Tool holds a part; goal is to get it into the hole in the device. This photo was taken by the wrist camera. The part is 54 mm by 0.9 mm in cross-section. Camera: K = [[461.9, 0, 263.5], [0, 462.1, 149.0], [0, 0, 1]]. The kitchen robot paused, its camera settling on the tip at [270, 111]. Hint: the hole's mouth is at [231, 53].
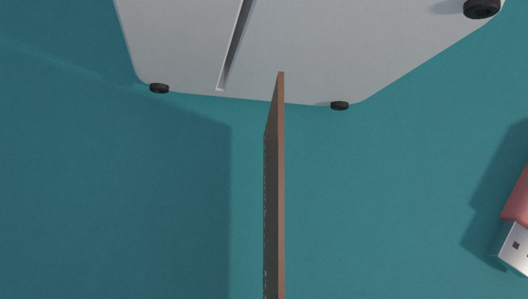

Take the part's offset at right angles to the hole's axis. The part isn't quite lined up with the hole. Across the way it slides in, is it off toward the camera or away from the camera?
away
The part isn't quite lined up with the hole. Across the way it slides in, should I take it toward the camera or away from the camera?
toward
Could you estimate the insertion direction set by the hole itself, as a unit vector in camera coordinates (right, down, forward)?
[0.05, -0.99, 0.15]
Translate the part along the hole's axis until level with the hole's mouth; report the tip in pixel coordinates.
[273, 64]
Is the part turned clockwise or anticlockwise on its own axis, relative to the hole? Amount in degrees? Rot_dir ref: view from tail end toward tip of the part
8° anticlockwise
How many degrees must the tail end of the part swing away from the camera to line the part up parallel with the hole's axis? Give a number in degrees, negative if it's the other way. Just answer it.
0
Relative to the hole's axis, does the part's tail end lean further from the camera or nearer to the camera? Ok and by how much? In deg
0°
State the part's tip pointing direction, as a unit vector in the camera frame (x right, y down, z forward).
[0.00, -0.99, 0.14]
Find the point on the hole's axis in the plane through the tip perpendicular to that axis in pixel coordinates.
[228, 103]
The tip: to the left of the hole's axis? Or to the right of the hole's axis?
right
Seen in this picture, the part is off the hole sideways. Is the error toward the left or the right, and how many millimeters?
Toward the right, 8.6 mm
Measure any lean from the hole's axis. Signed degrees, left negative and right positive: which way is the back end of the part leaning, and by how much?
+3°
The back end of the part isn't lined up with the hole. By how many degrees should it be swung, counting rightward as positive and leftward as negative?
-3°
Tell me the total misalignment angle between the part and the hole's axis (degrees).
3
